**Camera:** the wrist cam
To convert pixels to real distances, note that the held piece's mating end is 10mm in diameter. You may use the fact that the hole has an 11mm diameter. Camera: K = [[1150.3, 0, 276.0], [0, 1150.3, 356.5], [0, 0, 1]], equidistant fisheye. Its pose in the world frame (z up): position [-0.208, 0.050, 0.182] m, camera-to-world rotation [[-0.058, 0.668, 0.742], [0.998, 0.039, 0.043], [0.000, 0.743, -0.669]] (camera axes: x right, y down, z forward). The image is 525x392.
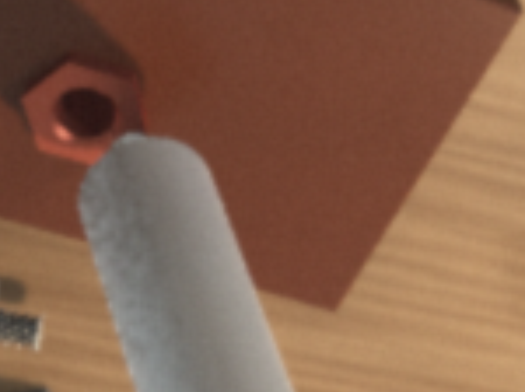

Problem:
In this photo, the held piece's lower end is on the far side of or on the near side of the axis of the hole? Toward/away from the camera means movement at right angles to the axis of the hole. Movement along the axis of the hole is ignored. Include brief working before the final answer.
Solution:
Tip at (132, 157), hole at (84, 116)
Gap along the axis ≈ 4.1 mm
Pushed straight in, it lands at (134, 143)
Its miss has a component of 18.0 px to the far side
Scale that way ≈ 4.44 px/mm
Offset = 18.0 / 4.44 = 4.1 mm
Answer: far side
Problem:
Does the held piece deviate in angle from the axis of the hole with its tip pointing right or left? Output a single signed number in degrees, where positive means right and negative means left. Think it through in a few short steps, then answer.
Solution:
Tip at (132, 157)
50 mm back along its center line: (191, 327)
If it were straight, that would be at (102, 370)
The difference has a component of 78.9 px right
At about 6.91 px/mm, that's 78.9 / 6.91 = 11.4 mm
Its rear end leans asin(11.4 / 50) = 13° that way, so its tip points left
Answer: -13
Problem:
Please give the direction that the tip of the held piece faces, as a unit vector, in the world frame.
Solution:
[0.15, -0.26, -0.95]
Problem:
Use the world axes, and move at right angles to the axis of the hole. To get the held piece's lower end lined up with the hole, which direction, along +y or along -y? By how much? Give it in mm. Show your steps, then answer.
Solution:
Move right ≈ -9.7 mm, along [0.18, 0.98, 0.00]
Move to the far side ≈ -4.1 mm, along [0.98, -0.18, 0.00]
y: -9.7 × 0.98 + -4.1 × -0.18 = -8.8 mm
Answer: -y, 8.8 mm
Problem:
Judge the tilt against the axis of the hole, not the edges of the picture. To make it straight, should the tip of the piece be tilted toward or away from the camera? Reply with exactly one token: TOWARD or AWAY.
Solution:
TOWARD
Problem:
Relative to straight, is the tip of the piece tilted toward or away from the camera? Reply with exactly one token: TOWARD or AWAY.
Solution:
AWAY
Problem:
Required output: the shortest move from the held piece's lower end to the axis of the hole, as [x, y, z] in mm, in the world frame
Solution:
[-5.7, -8.8, 0.0]
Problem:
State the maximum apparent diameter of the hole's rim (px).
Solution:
62 px
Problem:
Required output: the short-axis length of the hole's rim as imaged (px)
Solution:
49 px
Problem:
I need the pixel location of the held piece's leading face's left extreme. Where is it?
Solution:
(106, 156)
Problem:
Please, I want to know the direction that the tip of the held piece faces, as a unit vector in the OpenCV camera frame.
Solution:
[-0.27, -0.62, 0.74]
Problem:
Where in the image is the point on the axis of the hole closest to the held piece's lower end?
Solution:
(81, 130)
